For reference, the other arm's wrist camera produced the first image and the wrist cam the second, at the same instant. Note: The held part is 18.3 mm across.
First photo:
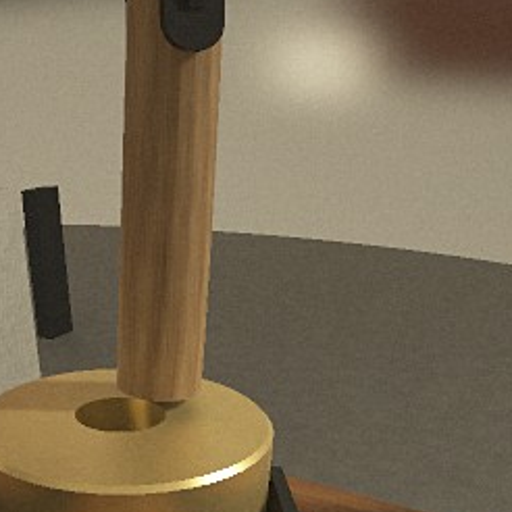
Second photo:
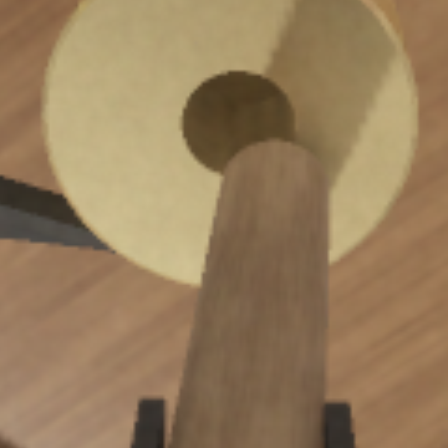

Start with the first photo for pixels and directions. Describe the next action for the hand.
Move the held part 8.1 mm left and 9.1 mm to the near side. Then slide it straight in.
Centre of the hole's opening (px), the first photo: (120, 413)
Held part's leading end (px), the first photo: (158, 385)
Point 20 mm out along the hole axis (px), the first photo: (120, 320)
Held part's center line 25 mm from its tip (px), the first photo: (164, 272)
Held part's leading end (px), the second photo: (275, 191)
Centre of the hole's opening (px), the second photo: (238, 125)
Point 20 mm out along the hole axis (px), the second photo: (233, 170)
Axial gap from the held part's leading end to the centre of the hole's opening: 3.1 mm
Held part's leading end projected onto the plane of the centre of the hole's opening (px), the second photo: (275, 184)
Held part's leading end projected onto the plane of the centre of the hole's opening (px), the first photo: (158, 398)
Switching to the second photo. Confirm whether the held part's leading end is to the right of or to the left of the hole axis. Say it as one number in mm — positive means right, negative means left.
6.9
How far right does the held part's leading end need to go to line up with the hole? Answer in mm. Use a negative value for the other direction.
-6.9
